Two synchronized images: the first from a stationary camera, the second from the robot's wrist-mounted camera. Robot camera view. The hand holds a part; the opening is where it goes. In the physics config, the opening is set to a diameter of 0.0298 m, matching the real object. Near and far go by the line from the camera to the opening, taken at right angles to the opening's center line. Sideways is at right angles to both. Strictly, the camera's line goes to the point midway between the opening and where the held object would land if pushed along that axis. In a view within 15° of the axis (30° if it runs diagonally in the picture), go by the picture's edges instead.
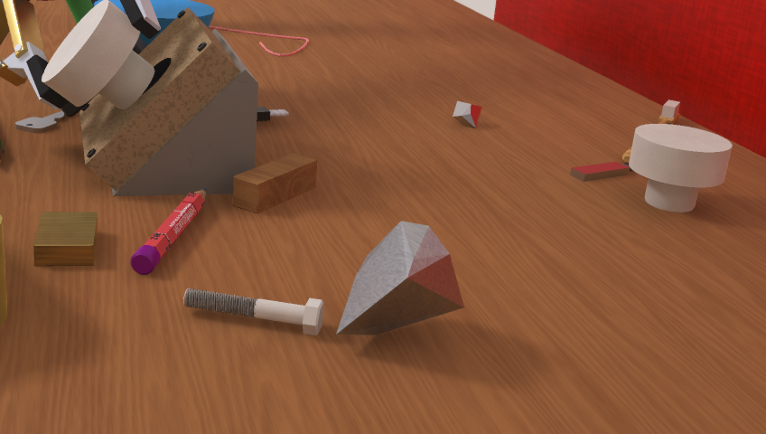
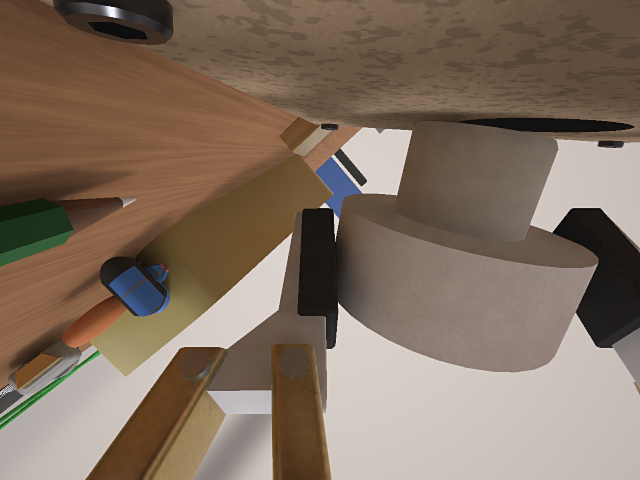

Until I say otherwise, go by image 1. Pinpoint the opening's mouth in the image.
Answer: (151, 77)
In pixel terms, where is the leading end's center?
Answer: (137, 88)
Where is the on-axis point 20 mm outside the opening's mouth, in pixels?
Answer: (123, 51)
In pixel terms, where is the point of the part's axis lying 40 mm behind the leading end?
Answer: (76, 41)
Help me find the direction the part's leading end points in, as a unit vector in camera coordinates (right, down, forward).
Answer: [0.68, 0.55, 0.49]
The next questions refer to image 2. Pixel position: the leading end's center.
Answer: (481, 131)
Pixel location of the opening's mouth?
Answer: (535, 126)
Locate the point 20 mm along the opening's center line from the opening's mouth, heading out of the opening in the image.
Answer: (511, 221)
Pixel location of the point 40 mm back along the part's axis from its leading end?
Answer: (433, 293)
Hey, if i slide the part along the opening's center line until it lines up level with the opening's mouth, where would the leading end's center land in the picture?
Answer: (483, 124)
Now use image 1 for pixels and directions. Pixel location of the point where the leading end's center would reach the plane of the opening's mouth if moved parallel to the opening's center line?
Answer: (139, 90)
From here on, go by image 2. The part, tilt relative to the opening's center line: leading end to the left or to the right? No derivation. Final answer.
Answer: Right
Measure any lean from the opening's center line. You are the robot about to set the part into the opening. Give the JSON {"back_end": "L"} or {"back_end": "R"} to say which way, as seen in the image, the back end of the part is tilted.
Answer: {"back_end": "L"}
